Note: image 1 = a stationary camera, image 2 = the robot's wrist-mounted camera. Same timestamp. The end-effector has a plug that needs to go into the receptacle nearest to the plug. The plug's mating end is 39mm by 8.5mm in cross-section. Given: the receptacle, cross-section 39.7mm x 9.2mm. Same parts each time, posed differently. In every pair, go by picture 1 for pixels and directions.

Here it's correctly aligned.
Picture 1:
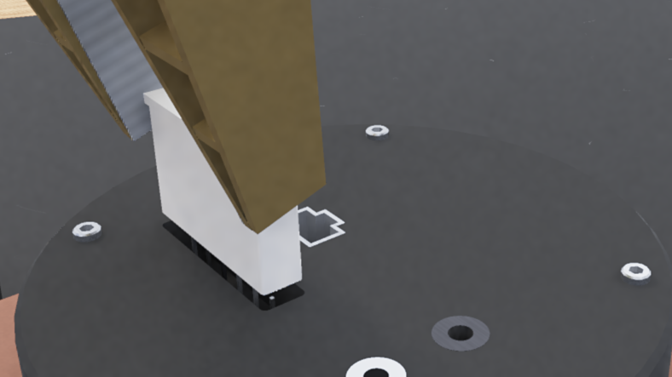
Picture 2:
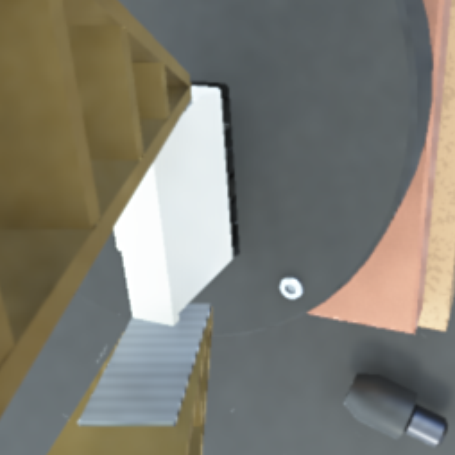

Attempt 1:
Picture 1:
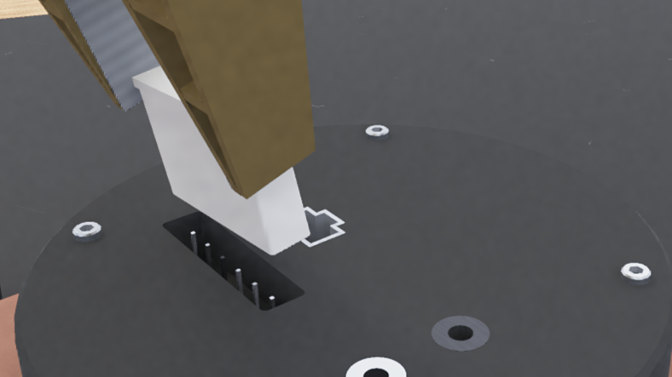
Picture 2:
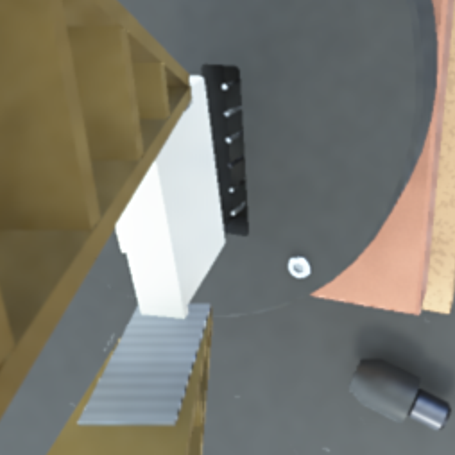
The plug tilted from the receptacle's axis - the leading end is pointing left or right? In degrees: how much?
10° right
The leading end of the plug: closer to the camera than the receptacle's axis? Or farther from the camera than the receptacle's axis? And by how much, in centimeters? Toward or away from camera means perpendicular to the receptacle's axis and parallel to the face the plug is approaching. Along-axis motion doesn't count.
0.13 cm farther
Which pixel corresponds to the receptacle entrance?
(229, 257)
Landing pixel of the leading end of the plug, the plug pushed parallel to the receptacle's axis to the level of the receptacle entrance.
(241, 252)

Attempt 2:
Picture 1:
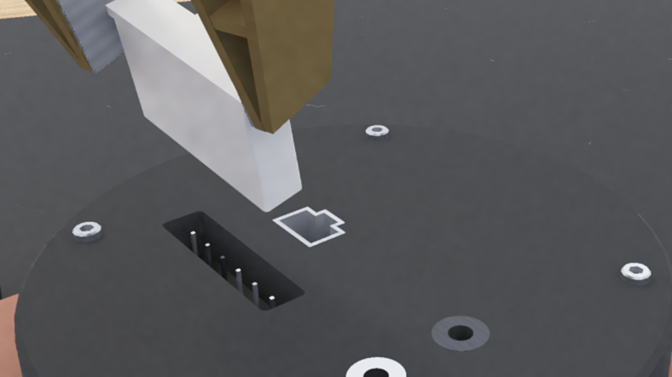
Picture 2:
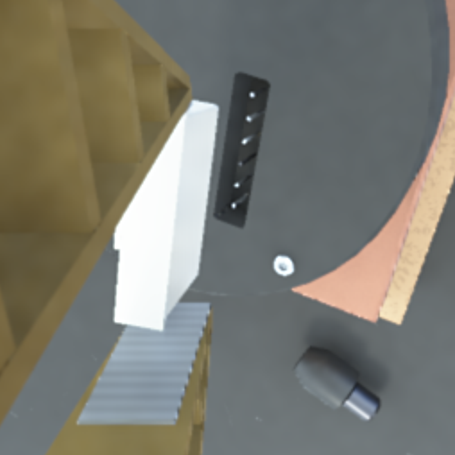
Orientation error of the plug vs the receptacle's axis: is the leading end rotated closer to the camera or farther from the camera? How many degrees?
16° farther
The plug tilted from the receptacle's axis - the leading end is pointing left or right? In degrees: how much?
6° right
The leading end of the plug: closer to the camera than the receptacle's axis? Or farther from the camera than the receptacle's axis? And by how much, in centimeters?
0.33 cm farther
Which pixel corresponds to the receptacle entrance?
(229, 257)
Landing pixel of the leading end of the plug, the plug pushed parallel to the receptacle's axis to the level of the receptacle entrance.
(229, 248)
